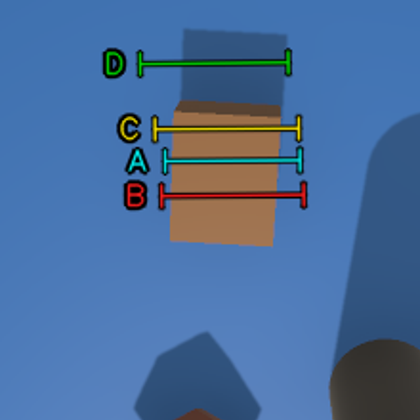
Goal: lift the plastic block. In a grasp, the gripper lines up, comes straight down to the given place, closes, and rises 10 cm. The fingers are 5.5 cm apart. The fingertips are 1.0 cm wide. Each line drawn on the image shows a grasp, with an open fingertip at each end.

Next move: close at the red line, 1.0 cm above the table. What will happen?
It's held firmly, and lifts cleanly.
